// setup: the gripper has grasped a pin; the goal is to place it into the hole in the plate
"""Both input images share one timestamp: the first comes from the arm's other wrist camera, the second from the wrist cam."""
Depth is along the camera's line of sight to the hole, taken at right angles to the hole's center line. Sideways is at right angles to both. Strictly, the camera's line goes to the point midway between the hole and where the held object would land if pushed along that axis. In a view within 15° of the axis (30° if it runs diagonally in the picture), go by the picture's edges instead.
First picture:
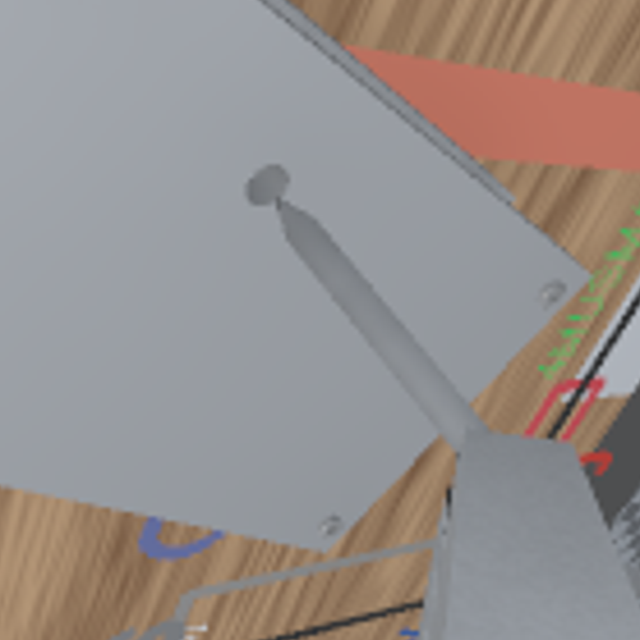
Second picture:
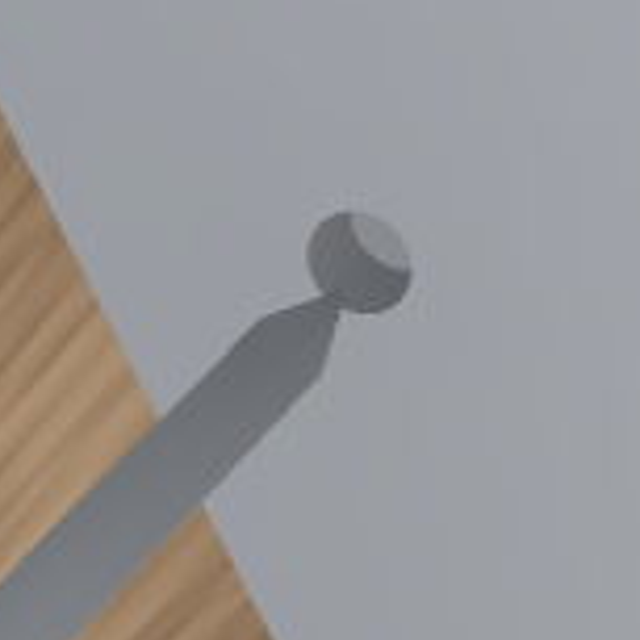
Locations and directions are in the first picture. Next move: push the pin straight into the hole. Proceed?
Yes. It's lined up and straight, so guide it straight in.
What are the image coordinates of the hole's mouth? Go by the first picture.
(267, 185)
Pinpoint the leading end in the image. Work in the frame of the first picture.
(276, 199)
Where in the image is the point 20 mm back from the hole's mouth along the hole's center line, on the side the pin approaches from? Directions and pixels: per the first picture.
(365, 306)
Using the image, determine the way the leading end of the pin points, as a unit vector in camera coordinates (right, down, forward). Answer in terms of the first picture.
[-0.54, -0.71, 0.45]
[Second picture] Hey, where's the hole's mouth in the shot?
(358, 263)
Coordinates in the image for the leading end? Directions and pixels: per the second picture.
(339, 296)
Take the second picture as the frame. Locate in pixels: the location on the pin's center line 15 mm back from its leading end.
(186, 455)
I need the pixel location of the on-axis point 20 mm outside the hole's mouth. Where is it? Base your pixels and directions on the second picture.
(153, 475)
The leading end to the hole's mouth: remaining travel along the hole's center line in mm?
2.6 mm
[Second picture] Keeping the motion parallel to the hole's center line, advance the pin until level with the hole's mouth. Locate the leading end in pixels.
(363, 270)
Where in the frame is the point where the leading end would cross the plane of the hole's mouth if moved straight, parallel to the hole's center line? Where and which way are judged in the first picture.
(264, 184)
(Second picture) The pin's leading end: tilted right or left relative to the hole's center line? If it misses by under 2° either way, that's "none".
none
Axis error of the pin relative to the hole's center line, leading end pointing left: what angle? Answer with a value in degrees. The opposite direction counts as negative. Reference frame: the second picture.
0
